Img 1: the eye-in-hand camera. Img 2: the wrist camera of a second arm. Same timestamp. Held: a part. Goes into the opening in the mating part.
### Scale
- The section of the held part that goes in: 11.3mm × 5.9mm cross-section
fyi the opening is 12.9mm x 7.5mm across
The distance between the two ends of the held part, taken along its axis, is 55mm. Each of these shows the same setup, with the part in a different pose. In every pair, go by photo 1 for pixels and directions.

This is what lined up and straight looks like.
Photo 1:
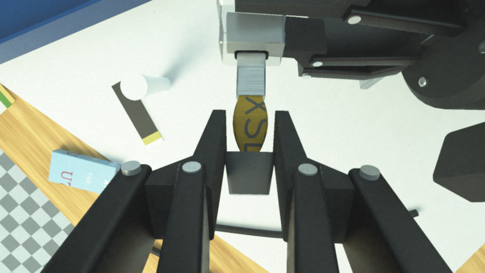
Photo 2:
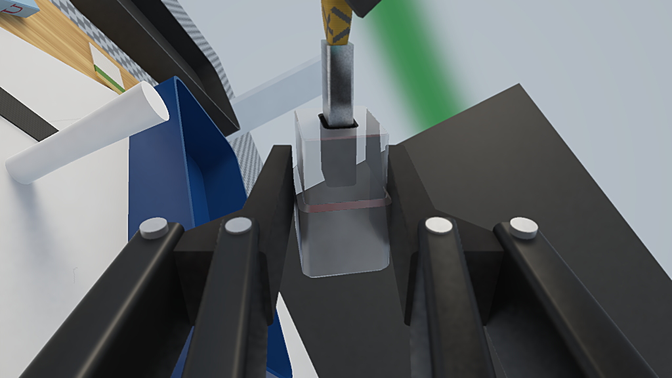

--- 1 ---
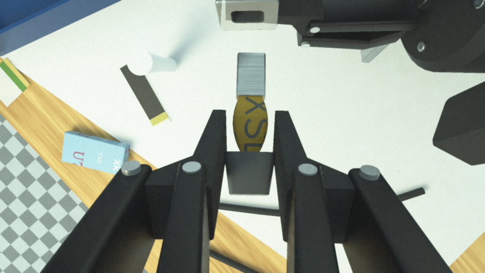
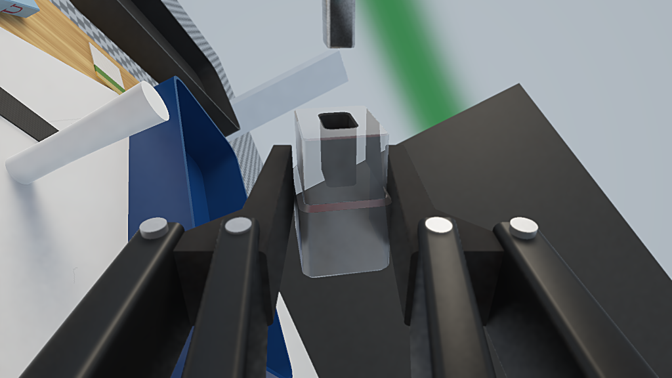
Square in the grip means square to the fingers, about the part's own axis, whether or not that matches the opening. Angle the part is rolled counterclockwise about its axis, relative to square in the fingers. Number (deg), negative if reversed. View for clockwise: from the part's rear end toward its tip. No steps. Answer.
0
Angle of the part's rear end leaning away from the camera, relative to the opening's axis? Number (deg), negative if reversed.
0
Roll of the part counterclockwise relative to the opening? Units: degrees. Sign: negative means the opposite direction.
-2
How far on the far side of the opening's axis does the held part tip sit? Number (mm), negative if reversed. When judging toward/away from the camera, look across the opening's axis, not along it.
0
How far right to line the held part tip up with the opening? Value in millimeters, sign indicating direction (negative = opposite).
-2

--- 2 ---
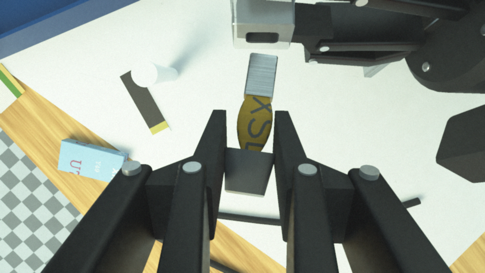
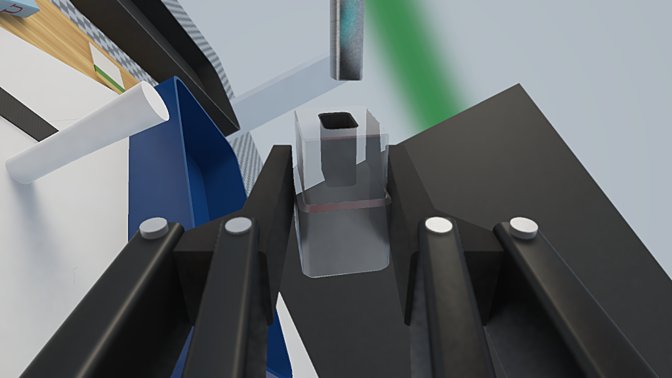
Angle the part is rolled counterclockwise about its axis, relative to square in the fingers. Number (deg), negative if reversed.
0
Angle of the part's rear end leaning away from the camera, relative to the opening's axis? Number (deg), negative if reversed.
-2
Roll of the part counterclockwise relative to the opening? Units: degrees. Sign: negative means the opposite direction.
0
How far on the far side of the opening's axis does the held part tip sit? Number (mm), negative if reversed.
-2
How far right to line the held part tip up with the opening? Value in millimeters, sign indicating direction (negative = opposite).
-1

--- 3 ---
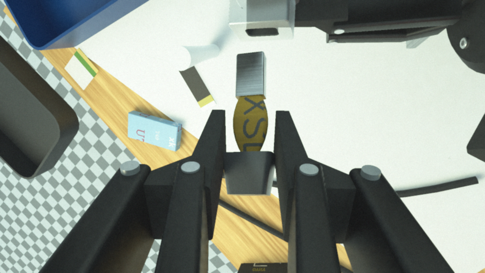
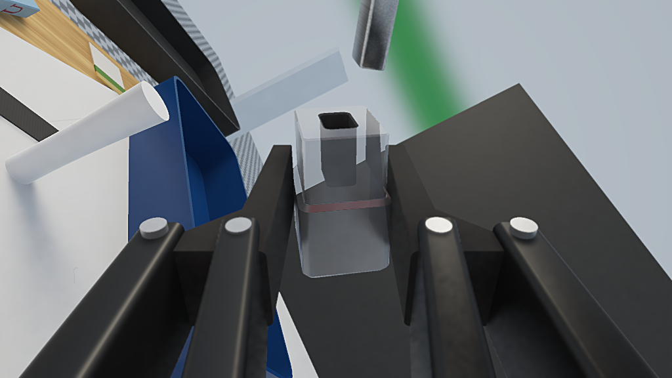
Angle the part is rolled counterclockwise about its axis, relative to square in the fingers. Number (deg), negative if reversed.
14
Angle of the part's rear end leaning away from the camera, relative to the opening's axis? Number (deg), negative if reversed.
-10
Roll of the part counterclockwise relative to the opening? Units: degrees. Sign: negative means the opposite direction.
0
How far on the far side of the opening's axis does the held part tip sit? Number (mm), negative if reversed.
-7
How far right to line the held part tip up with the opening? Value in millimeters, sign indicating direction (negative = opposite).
4

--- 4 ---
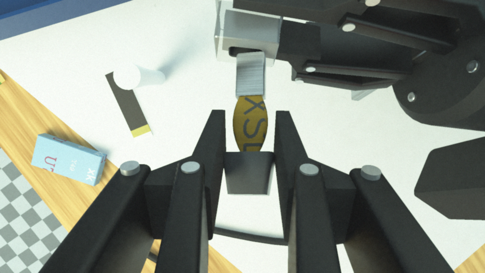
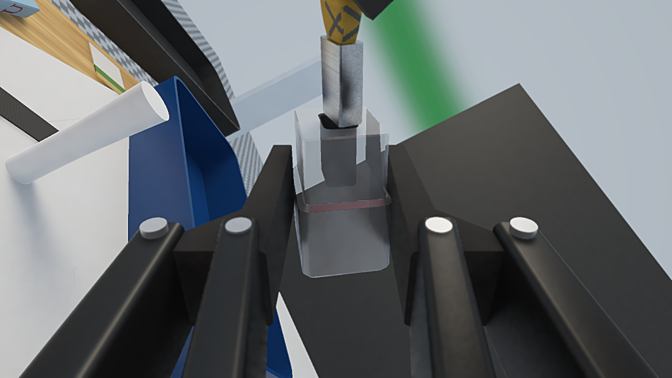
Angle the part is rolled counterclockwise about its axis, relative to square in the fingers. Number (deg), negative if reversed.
10
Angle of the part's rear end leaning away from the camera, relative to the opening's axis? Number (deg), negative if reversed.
1
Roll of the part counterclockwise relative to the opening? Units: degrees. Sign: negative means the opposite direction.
13
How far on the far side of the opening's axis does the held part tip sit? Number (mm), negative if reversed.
-1
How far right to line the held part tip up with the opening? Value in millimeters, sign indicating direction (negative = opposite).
-2

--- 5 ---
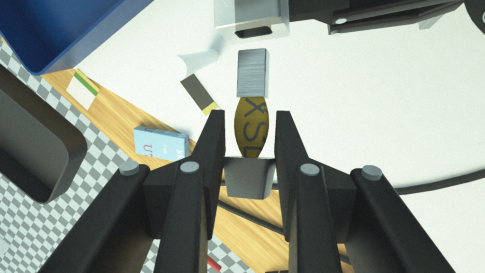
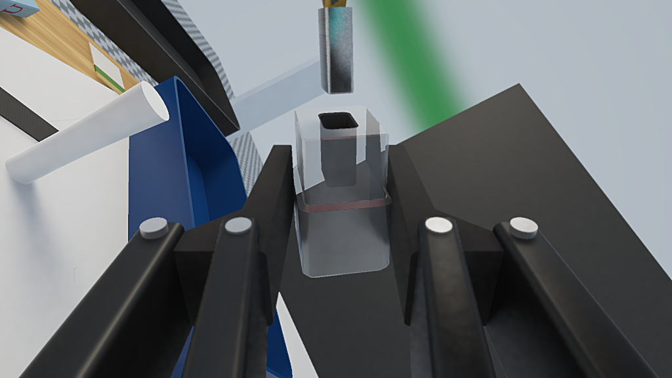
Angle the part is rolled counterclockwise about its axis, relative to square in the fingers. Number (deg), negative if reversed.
20
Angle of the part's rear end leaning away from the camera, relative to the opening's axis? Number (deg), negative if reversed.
2
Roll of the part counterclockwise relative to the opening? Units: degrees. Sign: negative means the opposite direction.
2
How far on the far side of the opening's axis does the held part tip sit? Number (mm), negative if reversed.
0
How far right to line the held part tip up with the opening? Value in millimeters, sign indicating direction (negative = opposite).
0
